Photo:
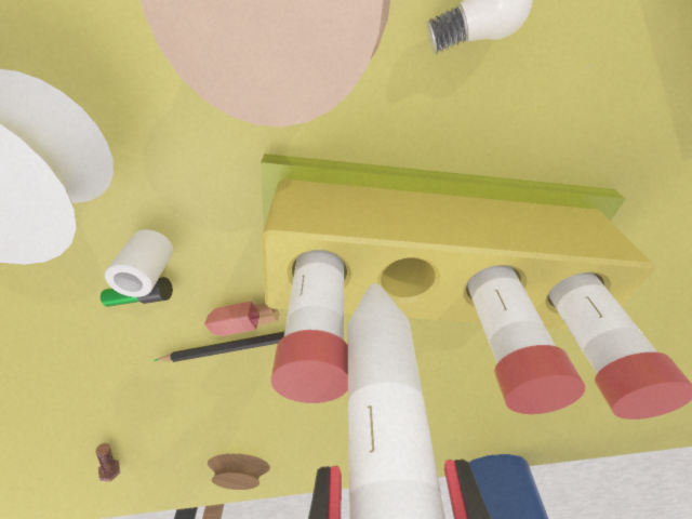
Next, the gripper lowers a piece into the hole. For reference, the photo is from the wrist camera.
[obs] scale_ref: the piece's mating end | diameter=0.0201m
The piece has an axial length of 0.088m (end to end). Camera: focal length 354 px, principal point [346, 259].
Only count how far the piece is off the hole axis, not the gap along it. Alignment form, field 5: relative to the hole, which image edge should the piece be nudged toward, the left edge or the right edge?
Right edge
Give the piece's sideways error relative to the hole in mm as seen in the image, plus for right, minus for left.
-13.2 mm
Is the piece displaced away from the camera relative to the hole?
No
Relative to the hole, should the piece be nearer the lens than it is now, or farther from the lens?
Farther
